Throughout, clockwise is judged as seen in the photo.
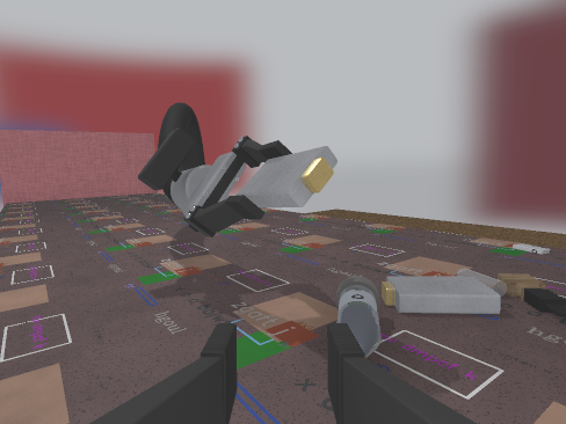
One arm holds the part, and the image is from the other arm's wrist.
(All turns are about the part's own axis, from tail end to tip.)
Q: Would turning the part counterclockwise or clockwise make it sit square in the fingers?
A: Counterclockwise
